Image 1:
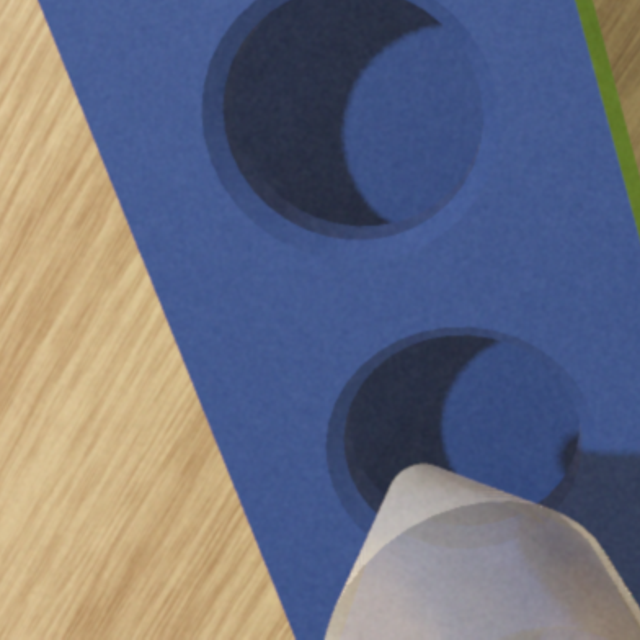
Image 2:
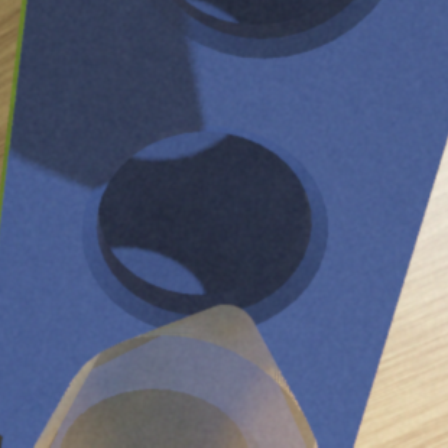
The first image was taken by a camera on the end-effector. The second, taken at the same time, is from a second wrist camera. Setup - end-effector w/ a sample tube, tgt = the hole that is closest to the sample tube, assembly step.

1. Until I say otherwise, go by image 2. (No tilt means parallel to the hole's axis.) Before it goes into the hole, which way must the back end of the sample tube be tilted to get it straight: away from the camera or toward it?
The back end must be tilted 8.9° away from the camera.
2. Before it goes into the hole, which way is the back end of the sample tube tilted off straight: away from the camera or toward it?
The back end is tilted 8.9° toward the camera.
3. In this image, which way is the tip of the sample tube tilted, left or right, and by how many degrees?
Right, 14.2 degrees
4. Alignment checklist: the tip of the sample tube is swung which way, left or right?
right
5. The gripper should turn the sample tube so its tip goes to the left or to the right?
So the tip goes to the left.
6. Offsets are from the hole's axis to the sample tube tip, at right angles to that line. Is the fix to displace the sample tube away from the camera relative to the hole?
No
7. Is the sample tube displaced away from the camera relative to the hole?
Yes
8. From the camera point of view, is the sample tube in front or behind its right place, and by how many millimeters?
Behind, 5 mm
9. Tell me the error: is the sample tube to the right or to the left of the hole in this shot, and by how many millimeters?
To the right, 2 millimeters
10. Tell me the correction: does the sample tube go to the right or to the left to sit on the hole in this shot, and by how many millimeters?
To the left, 2 millimeters
